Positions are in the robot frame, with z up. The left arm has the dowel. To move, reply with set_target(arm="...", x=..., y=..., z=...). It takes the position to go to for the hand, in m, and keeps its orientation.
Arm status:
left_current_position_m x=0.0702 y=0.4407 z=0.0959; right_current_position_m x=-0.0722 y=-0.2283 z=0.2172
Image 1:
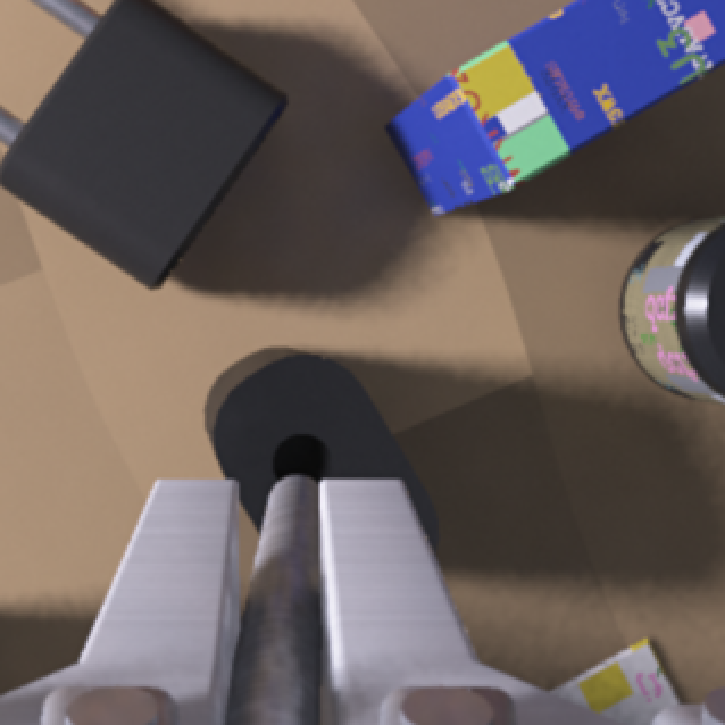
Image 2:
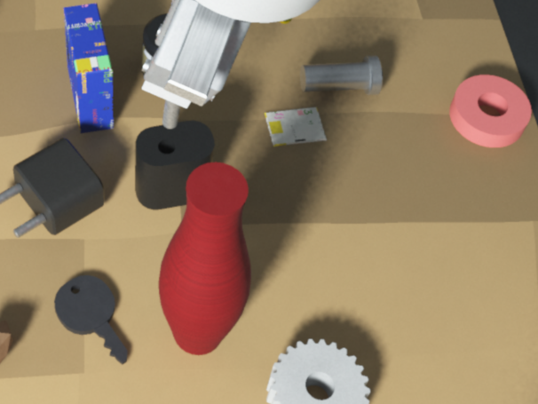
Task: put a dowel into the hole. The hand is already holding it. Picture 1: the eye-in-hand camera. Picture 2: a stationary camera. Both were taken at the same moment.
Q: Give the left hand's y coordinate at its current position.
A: 0.4407 m
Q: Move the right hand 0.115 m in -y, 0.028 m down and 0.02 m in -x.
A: set_target(arm="right", x=-0.0922, y=-0.3433, z=0.1892)
